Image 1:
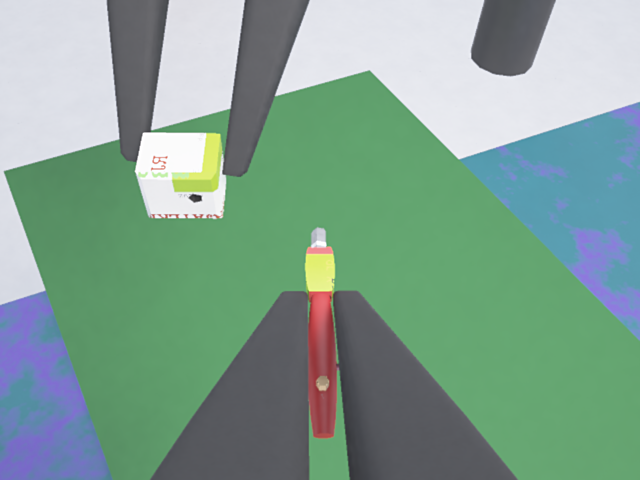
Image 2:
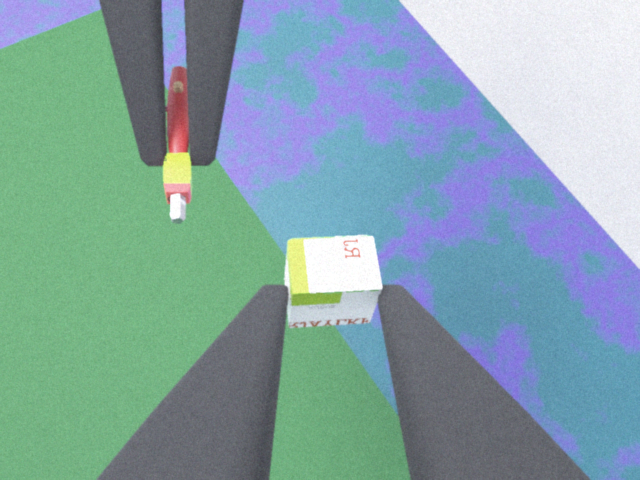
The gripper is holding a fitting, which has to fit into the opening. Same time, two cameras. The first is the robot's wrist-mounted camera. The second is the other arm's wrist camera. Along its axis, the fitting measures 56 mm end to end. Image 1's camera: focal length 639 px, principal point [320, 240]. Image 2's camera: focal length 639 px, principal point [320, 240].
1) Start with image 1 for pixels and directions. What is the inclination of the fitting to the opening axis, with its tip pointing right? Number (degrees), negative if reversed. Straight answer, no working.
0.0
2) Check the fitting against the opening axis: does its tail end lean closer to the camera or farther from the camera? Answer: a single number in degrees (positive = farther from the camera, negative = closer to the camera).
0.0
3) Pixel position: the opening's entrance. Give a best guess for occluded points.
[195, 198]
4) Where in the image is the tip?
[318, 230]
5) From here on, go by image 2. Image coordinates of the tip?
[177, 220]
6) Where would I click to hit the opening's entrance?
[310, 253]
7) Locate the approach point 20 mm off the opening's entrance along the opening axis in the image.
[303, 191]
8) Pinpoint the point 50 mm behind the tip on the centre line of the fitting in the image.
[179, 83]
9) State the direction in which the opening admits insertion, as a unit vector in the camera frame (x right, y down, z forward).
[0.11, 0.85, -0.52]
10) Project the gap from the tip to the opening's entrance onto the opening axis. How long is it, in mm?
12 mm
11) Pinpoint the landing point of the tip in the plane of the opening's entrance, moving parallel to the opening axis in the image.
[177, 258]
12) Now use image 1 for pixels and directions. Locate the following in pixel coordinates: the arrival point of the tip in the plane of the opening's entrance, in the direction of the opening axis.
[318, 197]
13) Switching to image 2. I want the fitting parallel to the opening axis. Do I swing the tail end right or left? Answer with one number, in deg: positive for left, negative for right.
0.0
